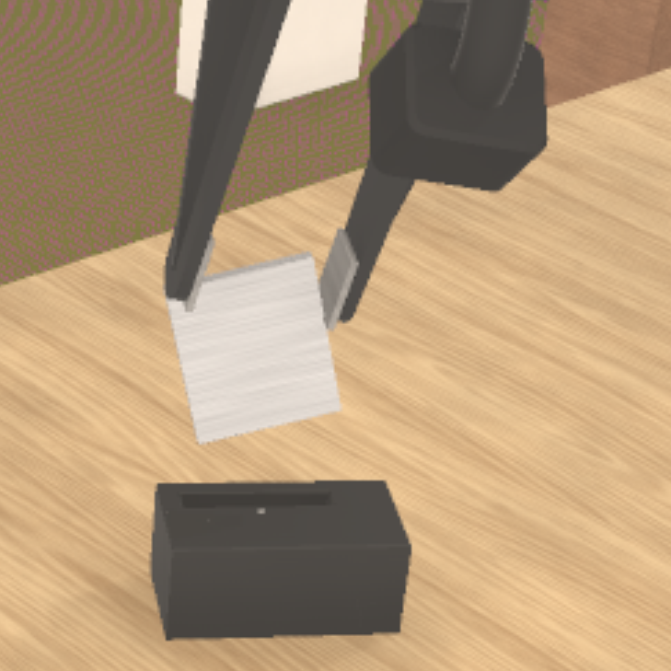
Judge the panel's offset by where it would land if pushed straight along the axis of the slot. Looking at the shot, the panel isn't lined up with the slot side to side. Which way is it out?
Right

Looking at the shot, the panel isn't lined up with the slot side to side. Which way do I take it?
Left

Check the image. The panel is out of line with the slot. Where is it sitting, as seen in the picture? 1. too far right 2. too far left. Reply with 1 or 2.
1

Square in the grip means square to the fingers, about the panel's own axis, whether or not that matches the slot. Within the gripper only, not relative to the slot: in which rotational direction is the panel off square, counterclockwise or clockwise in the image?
Clockwise

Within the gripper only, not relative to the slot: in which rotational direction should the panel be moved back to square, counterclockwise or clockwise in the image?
Counterclockwise

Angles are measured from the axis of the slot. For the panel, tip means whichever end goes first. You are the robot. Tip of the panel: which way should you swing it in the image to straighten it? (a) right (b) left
b

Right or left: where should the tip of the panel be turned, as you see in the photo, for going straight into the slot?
left

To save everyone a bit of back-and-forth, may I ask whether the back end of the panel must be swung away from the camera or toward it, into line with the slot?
Toward

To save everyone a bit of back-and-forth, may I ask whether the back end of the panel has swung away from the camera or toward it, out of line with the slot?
Away

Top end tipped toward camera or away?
away

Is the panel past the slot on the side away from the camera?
Yes
